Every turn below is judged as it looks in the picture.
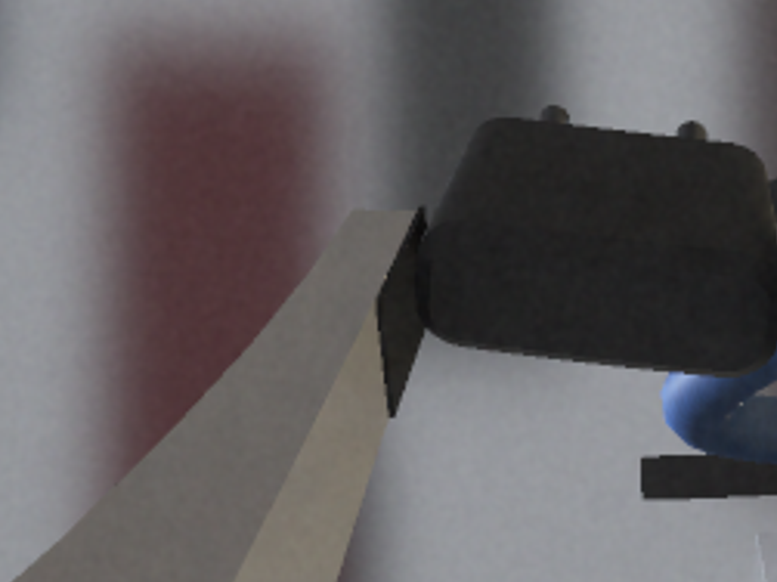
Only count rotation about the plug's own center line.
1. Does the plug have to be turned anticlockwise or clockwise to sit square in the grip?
anticlockwise
